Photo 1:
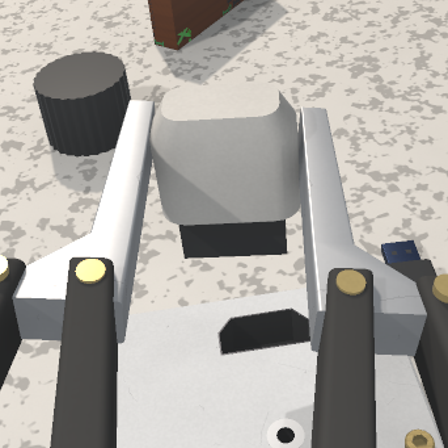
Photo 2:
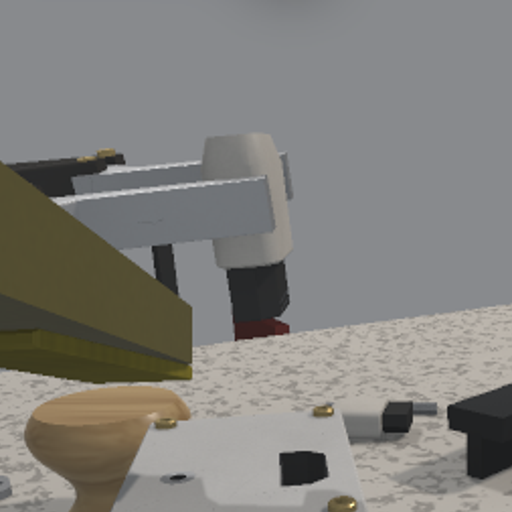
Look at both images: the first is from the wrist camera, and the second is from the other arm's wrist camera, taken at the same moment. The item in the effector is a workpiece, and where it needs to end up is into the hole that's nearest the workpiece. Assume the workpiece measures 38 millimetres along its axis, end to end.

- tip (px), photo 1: [236, 240]
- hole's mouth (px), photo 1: [264, 330]
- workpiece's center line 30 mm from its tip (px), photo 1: [224, 133]
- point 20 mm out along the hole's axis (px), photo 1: [258, 274]
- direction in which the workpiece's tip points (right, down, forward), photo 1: [0.09, 0.79, 0.60]
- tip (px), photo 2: [264, 311]
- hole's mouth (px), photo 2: [303, 467]
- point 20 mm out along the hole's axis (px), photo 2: [297, 388]
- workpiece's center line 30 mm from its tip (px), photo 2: [244, 175]
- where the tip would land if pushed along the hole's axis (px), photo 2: [278, 462]
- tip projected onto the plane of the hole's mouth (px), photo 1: [249, 351]
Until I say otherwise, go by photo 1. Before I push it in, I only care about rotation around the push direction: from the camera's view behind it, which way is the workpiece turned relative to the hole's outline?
Clockwise
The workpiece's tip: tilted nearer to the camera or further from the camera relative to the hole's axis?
further
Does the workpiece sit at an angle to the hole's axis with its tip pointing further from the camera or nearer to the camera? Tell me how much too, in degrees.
further, 3 degrees
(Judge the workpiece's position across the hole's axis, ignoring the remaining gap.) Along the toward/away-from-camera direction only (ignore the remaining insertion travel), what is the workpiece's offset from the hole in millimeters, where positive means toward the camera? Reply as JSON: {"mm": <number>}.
{"mm": 6.3}
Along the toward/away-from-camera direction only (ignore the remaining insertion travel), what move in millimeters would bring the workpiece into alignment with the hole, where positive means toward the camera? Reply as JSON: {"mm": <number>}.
{"mm": -6.3}
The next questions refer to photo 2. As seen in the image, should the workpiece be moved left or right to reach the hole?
Right
